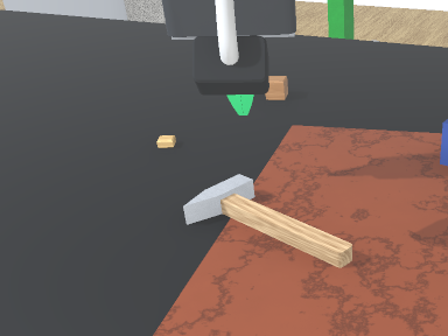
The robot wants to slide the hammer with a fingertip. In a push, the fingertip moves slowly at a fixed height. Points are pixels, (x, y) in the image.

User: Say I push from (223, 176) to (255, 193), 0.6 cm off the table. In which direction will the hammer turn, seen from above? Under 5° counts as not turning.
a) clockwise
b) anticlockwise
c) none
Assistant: a

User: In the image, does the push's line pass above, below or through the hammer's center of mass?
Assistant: Above it

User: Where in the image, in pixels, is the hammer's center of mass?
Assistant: (229, 200)

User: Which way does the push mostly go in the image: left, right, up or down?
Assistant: right
